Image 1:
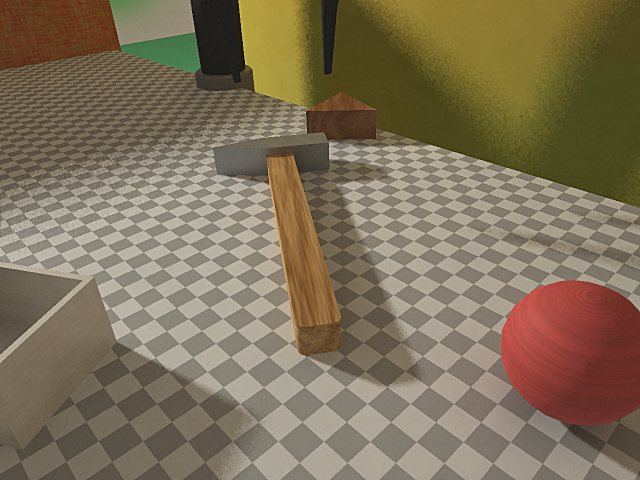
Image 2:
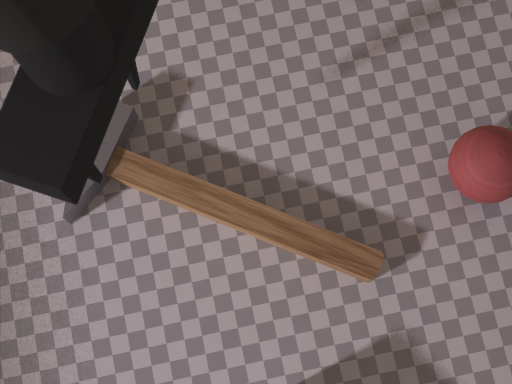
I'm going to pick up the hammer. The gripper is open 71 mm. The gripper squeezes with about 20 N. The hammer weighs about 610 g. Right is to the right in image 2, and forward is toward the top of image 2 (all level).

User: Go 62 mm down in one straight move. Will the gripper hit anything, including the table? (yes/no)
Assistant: no
